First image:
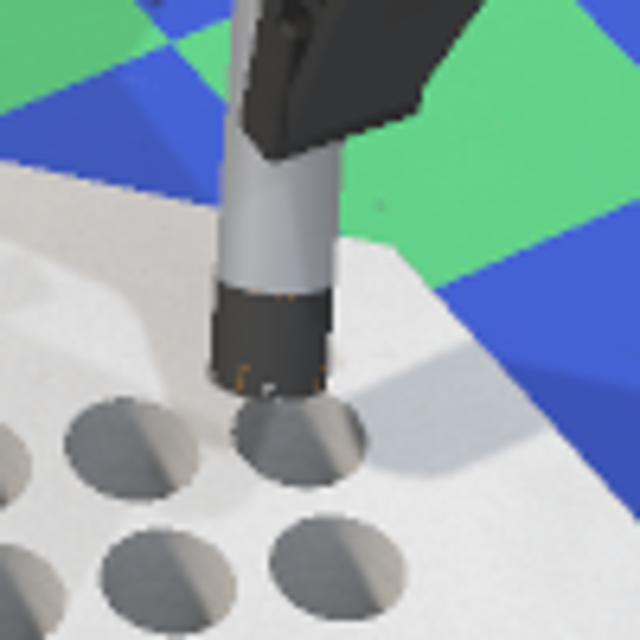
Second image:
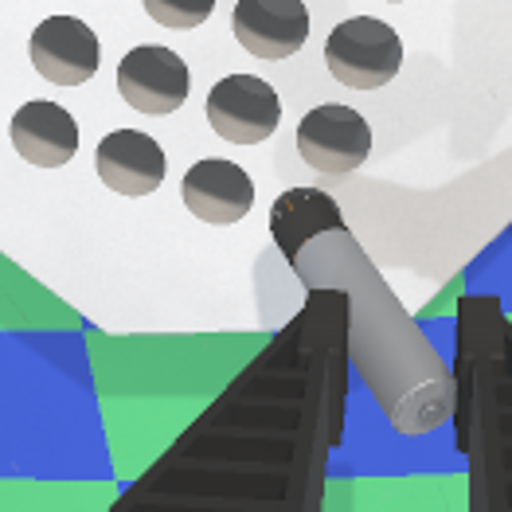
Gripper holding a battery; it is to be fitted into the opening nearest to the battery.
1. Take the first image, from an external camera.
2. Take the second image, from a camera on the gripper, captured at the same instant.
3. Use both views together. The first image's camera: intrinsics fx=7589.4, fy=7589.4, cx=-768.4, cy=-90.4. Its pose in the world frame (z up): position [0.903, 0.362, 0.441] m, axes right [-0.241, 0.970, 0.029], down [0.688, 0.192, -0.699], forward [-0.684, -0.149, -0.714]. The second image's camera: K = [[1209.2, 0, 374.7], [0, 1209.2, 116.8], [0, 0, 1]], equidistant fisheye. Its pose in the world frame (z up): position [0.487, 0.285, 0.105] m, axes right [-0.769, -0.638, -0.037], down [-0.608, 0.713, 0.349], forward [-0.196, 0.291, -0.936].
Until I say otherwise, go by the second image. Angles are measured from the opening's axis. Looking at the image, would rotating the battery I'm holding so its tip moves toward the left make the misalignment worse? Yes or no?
Yes
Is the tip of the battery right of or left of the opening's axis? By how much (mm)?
Left, 0.9 mm
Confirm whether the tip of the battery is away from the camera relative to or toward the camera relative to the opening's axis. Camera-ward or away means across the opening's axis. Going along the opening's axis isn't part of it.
Toward
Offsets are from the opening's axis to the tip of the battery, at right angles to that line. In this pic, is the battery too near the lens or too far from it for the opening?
Too near
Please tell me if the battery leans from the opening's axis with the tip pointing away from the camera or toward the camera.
Toward
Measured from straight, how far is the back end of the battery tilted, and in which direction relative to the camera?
8°, away from the camera
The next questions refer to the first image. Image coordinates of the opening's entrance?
(299, 436)
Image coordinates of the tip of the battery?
(267, 384)
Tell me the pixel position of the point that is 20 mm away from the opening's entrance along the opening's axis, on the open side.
(329, 288)
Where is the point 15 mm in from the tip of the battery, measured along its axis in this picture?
(278, 223)
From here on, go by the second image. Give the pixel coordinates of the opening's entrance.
(305, 220)
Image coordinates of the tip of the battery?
(300, 218)
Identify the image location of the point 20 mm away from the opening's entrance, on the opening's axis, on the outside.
(293, 276)
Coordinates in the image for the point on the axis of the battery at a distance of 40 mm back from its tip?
(415, 389)
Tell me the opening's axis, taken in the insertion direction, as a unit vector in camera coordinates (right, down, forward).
[0.04, -0.35, 0.94]
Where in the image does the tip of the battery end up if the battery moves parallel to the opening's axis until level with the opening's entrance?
(305, 194)
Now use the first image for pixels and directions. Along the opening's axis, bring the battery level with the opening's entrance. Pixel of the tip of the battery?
(254, 451)
